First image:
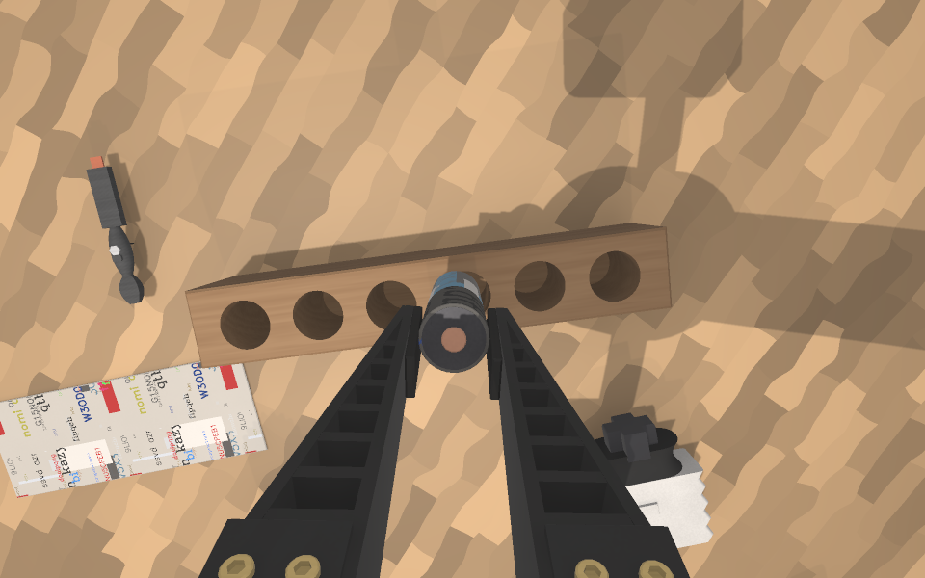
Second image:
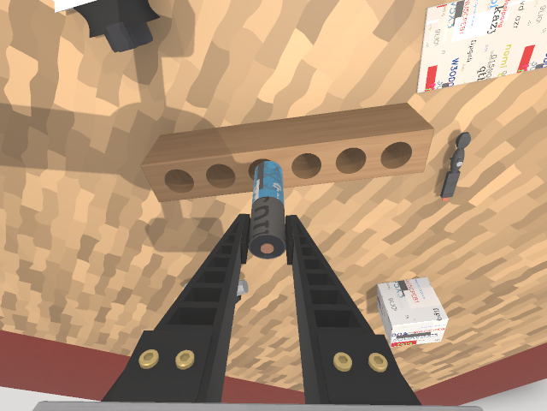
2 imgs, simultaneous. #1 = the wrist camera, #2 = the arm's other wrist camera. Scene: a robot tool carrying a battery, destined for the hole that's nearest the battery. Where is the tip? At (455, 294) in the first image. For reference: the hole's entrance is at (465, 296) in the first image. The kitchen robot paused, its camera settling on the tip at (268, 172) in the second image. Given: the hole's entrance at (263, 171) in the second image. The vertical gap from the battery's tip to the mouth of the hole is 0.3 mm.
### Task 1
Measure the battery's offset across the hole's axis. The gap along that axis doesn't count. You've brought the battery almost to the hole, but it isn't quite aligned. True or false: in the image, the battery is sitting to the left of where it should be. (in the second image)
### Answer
False
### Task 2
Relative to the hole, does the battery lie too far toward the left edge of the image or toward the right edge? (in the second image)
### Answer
It lies too far toward the right edge.
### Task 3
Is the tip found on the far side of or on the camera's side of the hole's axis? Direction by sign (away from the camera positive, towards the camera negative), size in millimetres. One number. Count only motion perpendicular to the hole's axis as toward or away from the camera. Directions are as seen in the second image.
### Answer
+1
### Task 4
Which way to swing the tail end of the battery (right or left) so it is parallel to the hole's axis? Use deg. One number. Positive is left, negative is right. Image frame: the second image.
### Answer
-1
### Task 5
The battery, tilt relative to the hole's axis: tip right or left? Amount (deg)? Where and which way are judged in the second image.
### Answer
1° right
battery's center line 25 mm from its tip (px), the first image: (455, 307)
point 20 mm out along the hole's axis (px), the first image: (465, 306)
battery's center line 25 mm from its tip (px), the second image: (268, 196)
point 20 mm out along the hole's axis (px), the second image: (262, 189)
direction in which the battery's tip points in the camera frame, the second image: [0.00, -0.64, 0.77]
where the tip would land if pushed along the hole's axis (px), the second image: (268, 172)
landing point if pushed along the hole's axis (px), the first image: (455, 294)
